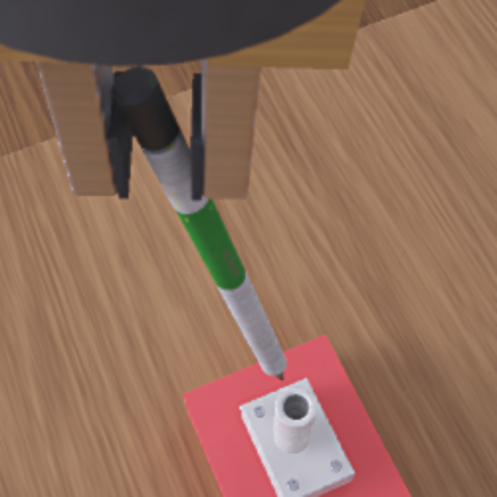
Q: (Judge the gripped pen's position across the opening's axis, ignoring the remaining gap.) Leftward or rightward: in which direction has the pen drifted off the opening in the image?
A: Leftward
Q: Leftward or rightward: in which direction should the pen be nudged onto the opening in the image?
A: Rightward
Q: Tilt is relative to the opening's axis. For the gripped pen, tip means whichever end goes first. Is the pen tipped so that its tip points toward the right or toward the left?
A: Its tip points toward the right.
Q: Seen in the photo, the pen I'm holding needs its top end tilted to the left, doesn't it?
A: No
